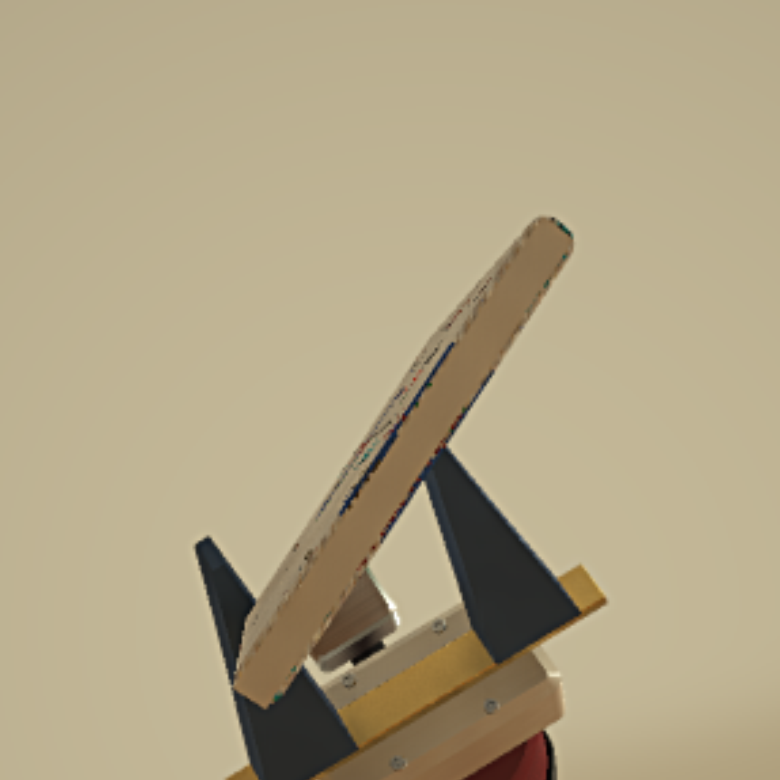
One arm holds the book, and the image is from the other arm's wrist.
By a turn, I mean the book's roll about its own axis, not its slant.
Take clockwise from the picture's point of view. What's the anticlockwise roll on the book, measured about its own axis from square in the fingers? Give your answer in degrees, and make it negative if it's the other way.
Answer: 26
